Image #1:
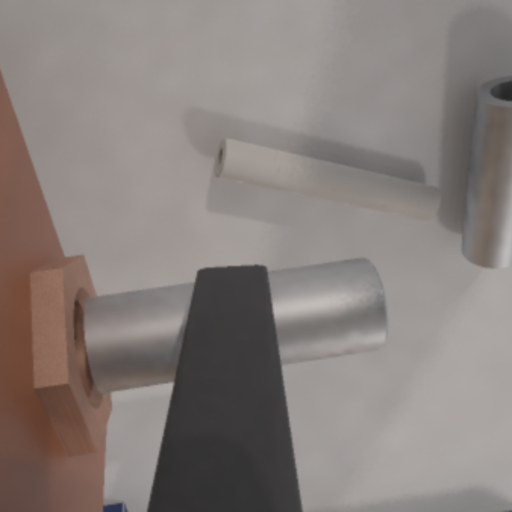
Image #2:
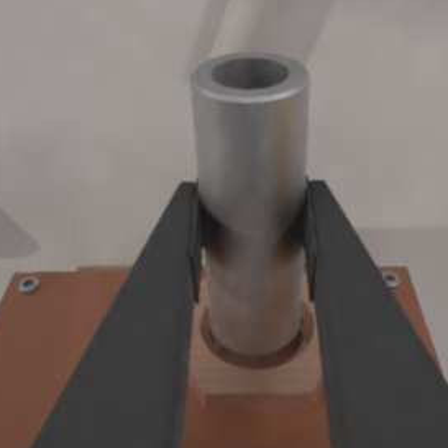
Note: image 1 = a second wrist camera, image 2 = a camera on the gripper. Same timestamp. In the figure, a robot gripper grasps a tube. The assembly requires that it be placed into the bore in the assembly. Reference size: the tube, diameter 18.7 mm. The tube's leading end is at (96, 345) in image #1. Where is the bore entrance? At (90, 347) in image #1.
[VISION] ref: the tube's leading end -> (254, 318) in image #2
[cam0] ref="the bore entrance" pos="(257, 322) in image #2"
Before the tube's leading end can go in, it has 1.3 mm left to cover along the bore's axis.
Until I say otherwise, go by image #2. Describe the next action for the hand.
It's lined up and straight, so push it straight in.
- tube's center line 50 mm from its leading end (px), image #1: (348, 306)
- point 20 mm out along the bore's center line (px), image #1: (192, 332)
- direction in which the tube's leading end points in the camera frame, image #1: [-0.99, 0.15, -0.06]
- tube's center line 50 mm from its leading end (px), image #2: (250, 100)
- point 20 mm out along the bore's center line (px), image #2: (256, 249)
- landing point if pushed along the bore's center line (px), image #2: (255, 322)
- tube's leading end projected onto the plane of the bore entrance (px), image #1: (89, 346)
